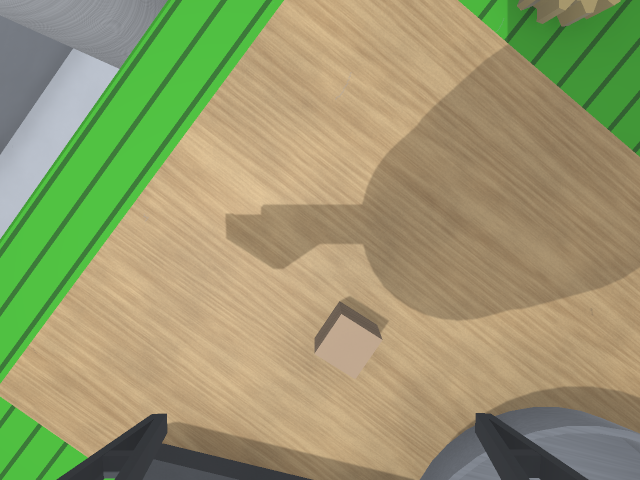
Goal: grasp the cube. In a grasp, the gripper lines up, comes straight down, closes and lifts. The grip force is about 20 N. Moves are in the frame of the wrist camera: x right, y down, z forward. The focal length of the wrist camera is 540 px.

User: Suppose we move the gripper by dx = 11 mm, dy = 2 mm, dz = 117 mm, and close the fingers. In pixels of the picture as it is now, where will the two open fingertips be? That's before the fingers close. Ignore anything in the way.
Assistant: (259, 345) and (428, 345)

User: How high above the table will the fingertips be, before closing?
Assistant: 13 mm

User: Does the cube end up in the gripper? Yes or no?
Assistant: Yes
